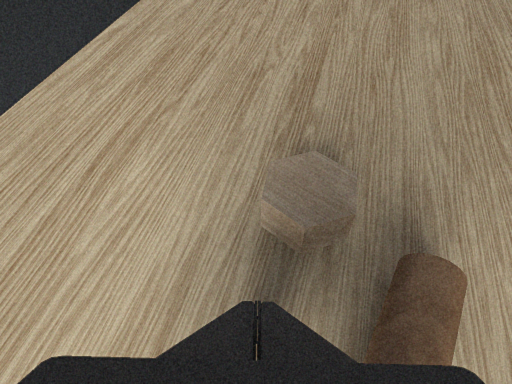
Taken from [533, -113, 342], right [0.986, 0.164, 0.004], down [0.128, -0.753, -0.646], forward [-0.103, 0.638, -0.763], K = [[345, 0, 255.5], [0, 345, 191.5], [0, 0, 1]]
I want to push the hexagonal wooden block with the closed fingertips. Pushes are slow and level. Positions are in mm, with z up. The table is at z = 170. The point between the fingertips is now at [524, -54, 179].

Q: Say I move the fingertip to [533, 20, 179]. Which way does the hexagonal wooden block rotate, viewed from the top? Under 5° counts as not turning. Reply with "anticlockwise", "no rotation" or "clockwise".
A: clockwise

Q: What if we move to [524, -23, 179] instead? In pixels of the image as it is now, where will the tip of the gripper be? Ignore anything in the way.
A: [266, 261]

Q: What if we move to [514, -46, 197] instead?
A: [238, 282]

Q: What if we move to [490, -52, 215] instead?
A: [175, 267]

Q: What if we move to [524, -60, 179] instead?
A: [255, 330]

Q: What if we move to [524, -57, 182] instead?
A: [256, 323]

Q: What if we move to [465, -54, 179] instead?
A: [137, 297]
